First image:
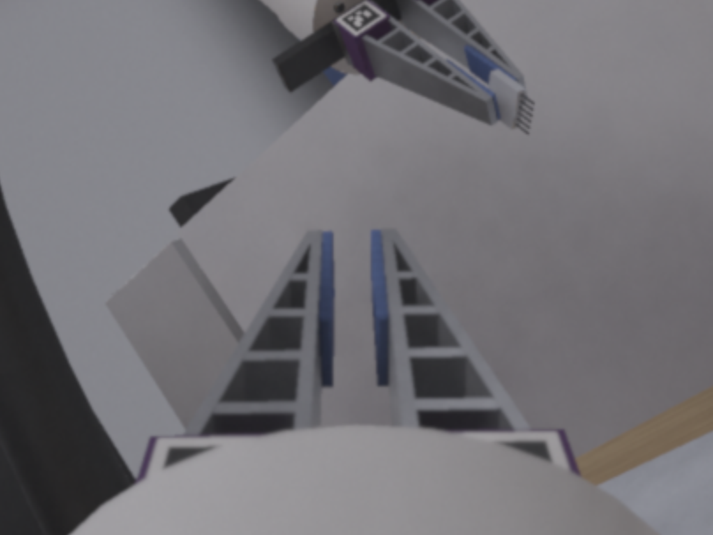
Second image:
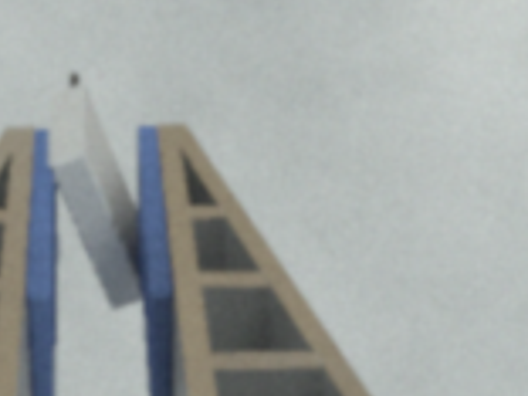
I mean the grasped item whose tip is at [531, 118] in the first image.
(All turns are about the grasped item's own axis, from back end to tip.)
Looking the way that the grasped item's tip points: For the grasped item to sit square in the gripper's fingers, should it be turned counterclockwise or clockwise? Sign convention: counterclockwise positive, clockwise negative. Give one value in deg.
-19.5

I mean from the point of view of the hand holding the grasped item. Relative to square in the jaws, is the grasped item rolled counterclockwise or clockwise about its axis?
counterclockwise

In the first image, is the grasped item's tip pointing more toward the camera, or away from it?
toward
